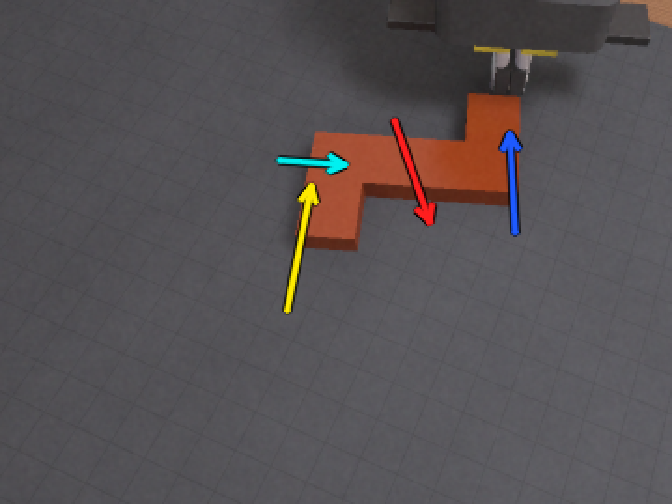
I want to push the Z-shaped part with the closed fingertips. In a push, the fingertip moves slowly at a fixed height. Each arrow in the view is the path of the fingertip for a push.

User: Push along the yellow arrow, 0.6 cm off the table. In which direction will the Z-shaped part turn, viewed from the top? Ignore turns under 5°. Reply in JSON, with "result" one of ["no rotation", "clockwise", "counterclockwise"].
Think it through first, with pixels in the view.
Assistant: The push goes from [287, 310] to [311, 186].
In the view, it goes mostly up.
The center of mass is at [415, 169].
The push's line passes left of the center of mass.
Pushing up, left of the center of mass, turns it clockwise.
Answer: {"result": "clockwise"}
